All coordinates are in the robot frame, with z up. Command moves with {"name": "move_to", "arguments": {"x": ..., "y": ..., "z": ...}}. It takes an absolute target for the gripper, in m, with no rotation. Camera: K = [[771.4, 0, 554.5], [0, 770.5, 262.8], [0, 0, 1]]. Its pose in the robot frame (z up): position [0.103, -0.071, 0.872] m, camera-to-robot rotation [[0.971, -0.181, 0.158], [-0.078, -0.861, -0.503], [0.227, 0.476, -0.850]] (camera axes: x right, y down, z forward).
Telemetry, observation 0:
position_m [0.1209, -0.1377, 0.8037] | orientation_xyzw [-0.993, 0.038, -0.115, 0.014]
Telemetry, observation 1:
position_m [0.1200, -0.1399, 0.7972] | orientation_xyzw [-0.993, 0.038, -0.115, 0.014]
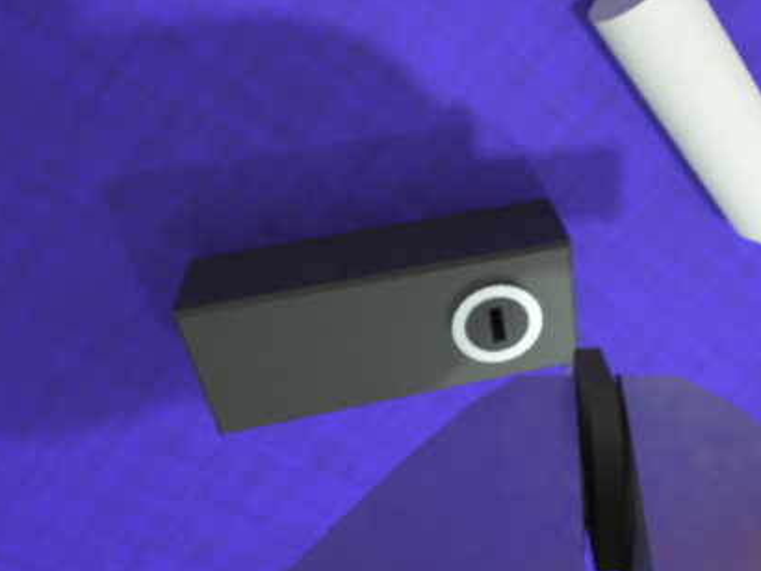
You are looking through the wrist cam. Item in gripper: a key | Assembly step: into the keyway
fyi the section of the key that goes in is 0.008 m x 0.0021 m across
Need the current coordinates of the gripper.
[0.1200, -0.1399, 0.7972]

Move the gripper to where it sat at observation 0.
{"name": "move_to", "arguments": {"x": 0.1209, "y": -0.1377, "z": 0.8037}}

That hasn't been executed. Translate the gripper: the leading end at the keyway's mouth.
{"name": "move_to", "arguments": {"x": 0.1121, "y": -0.1538, "z": 0.7598}}
